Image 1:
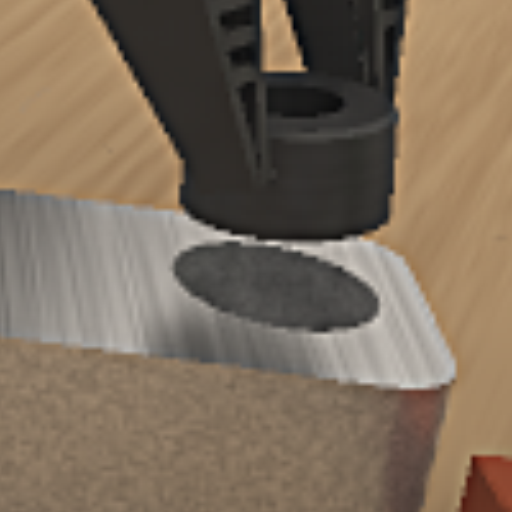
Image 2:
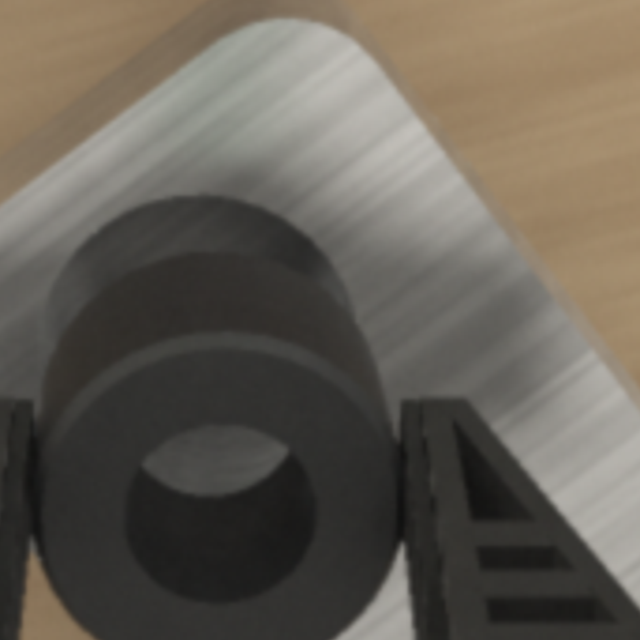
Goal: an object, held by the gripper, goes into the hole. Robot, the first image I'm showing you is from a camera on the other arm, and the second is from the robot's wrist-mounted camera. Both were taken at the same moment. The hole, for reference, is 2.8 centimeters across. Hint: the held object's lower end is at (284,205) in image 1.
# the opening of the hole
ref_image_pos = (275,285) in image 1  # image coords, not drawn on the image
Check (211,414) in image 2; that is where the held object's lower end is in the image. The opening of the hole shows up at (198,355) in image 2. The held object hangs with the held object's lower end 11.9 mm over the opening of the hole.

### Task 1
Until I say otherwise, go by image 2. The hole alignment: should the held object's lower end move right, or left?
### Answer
Left

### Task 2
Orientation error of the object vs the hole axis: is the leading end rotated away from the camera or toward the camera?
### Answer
Toward

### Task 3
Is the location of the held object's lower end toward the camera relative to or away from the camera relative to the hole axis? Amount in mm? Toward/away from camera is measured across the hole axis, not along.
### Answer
Away, 0.6 mm

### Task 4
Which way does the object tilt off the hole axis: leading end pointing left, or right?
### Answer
Left

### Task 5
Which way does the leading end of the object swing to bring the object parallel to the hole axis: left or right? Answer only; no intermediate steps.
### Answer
Right
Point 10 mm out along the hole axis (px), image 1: (290,217)
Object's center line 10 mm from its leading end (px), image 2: (217,480)
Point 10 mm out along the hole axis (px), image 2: (197,398)
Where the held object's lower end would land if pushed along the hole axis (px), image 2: (211,362)
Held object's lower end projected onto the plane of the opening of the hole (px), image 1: (267,285)

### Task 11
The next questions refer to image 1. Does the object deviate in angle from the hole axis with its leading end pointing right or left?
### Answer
Right
